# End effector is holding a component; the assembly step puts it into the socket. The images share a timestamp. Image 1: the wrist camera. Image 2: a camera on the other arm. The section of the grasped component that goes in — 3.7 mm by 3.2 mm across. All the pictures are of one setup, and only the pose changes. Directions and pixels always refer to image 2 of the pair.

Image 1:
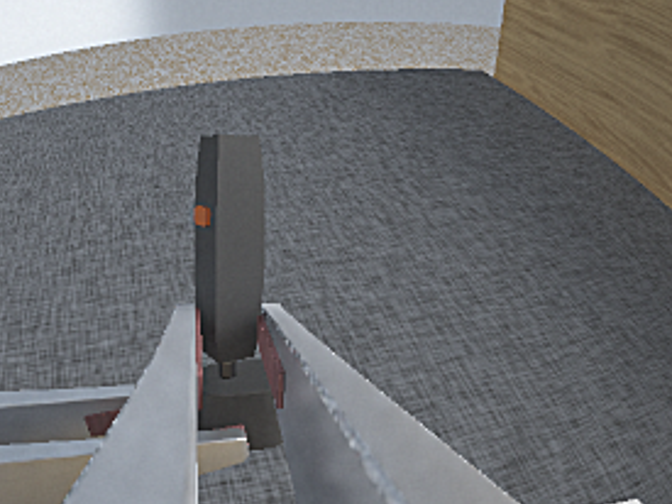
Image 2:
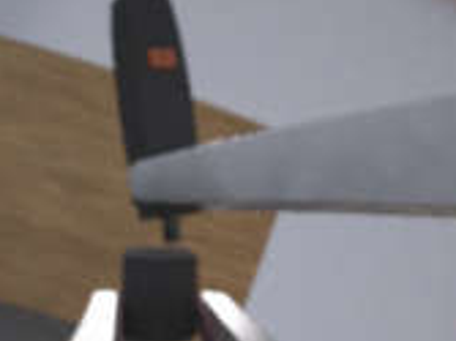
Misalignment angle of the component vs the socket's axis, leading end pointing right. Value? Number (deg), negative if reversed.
+8
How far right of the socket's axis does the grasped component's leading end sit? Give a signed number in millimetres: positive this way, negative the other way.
+3.5
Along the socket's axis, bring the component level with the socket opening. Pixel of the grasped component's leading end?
[173, 253]

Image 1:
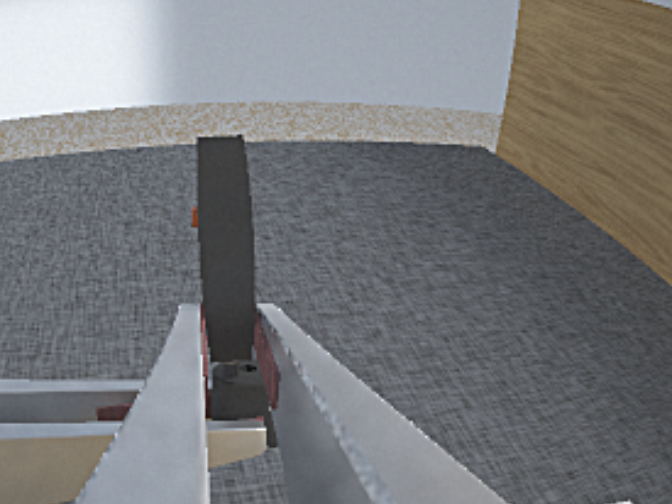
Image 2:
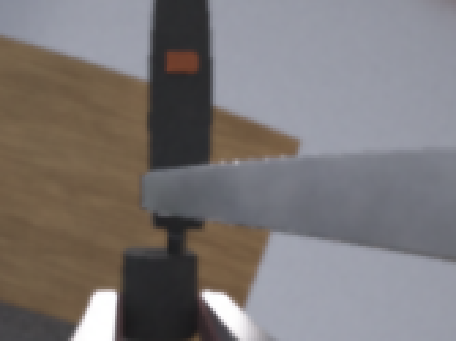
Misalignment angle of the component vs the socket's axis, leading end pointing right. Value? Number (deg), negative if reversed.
0
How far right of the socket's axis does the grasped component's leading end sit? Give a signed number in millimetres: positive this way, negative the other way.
+4.0
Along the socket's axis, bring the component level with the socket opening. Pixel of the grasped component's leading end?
[176, 255]

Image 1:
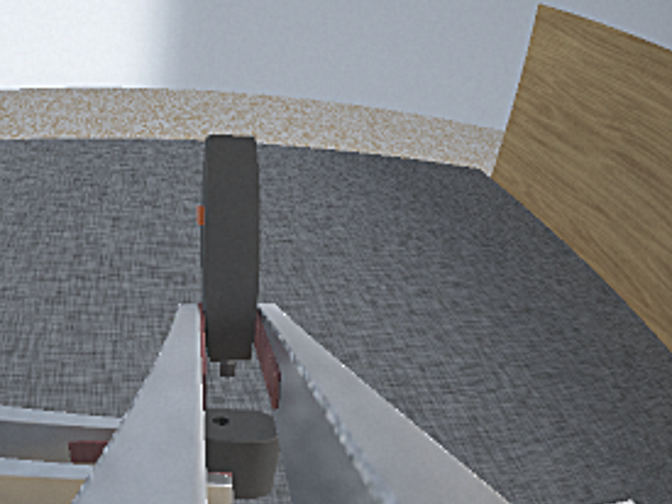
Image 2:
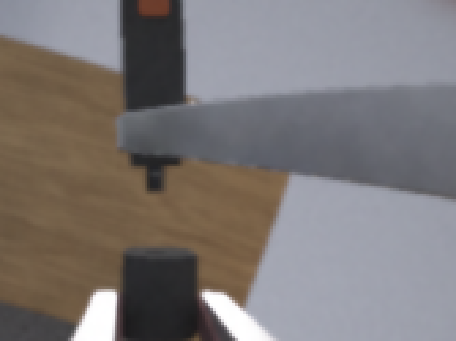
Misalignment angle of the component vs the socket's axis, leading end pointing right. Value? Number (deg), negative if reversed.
+2
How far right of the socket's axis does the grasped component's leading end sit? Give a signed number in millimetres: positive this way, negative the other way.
0.0
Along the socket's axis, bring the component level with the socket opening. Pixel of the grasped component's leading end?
[154, 252]
